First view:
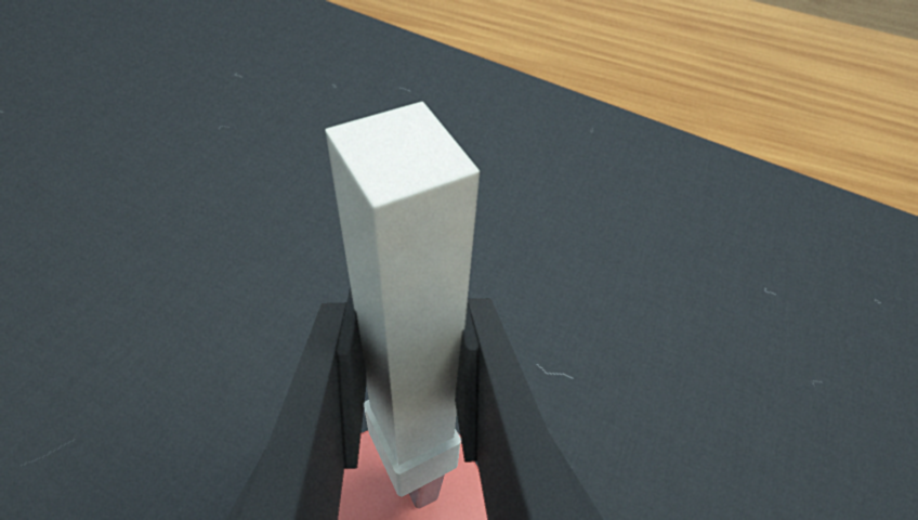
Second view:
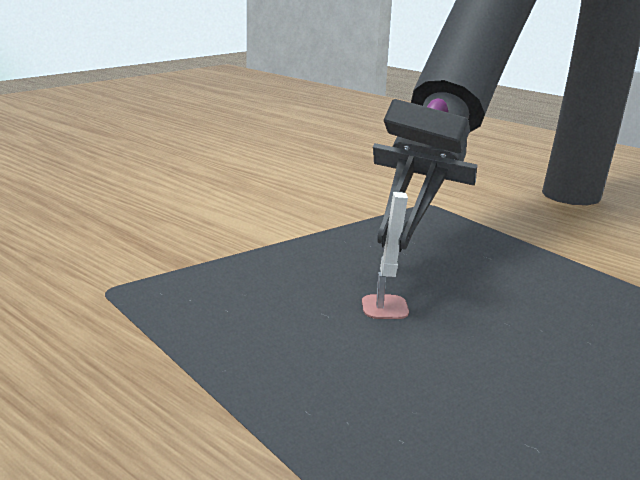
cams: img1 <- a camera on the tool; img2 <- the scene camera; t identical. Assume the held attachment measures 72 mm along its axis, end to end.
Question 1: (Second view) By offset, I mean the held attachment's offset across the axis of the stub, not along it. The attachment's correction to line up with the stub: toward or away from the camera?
Toward
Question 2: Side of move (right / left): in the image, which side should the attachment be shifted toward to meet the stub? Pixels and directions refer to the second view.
Left
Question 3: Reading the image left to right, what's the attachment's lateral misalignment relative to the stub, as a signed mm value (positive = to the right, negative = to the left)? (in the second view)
+4.6 mm
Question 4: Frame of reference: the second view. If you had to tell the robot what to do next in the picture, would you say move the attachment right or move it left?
I'd say move it left.
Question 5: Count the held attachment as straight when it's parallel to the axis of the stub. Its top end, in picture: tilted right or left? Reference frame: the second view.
right
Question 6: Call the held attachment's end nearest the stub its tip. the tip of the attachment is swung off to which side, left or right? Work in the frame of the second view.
left
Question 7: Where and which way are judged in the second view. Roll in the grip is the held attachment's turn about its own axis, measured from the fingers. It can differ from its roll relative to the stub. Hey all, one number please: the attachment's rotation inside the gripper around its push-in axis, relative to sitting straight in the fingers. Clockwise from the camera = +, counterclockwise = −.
-24°
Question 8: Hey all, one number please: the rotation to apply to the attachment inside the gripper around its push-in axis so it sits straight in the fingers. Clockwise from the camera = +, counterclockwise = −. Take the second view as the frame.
24°
